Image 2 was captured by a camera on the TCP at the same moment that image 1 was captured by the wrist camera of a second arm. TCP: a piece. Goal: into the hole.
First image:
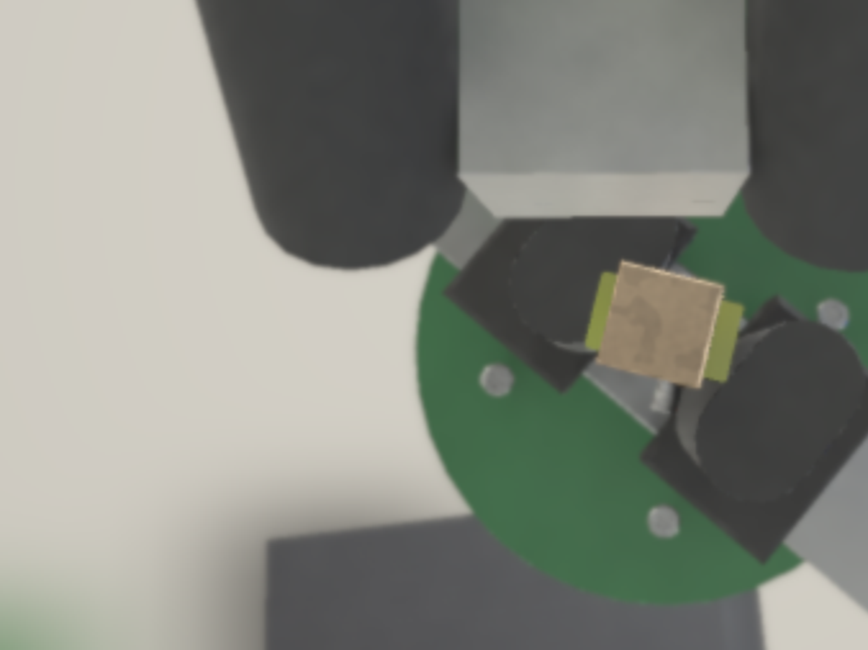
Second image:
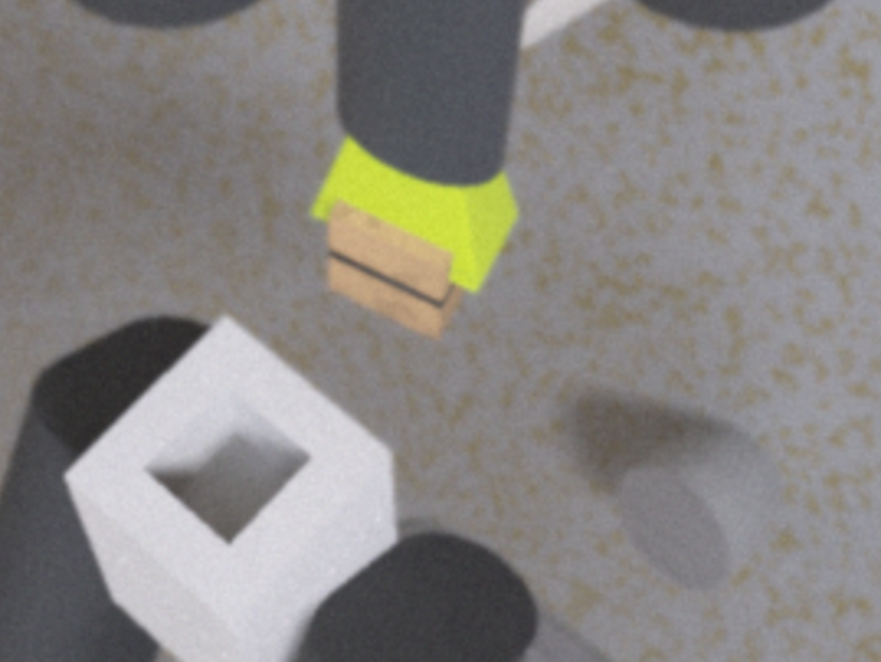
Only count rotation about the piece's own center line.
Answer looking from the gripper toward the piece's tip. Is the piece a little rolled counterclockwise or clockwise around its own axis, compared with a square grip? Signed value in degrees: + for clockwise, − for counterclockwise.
26
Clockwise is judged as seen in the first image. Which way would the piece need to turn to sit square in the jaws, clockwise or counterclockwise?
Clockwise
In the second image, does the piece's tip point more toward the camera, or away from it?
Away
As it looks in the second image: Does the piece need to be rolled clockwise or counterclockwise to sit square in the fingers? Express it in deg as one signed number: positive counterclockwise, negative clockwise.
26
